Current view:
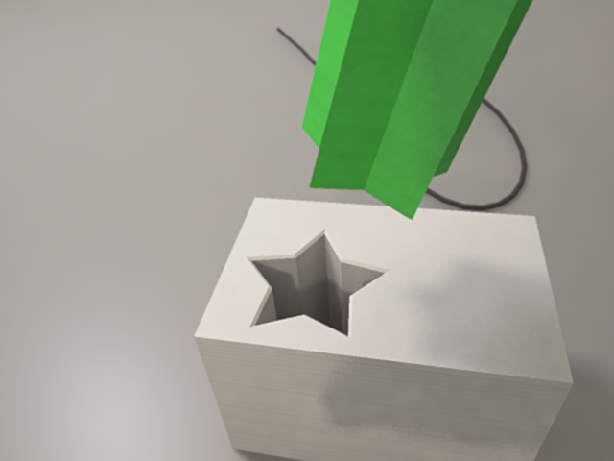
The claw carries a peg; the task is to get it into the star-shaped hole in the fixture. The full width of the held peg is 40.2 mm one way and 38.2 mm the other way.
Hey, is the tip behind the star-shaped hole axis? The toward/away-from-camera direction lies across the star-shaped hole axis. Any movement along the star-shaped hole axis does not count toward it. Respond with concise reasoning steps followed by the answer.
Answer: Tip at (369, 166), star-shaped hole at (312, 280)
Gap along the axis ≈ 44.1 mm
Pushed straight in, it lands at (366, 284)
Its miss has a component of 5.0 px toward the viewer
Scale that way ≈ 2.32 px/mm
Offset = 5.0 / 2.32 = 2.2 mm
Answer: no
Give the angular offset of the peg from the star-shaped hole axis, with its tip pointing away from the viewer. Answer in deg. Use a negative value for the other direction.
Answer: 3
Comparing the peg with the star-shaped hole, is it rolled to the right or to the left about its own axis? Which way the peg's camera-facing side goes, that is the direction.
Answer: left
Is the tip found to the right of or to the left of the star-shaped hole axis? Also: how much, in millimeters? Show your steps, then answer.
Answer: Tip at (369, 166), star-shaped hole at (312, 280)
Gap along the axis ≈ 44.1 mm
Pushed straight in, it lands at (366, 284)
Its miss has a component of 54.3 px to the right
Scale that way ≈ 3.16 px/mm
Offset = 54.3 / 3.16 = 17.2 mm
Answer: right, 17.2 mm
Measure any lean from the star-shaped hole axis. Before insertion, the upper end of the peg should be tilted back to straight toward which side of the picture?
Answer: Left
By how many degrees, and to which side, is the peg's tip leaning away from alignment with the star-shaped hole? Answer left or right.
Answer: 15 degrees, left
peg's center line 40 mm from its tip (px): (425, 10)
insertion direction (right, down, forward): [0.06, 0.75, 0.65]
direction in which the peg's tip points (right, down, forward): [-0.20, 0.70, 0.69]
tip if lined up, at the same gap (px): (302, 164)
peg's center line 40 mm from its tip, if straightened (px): (372, 2)
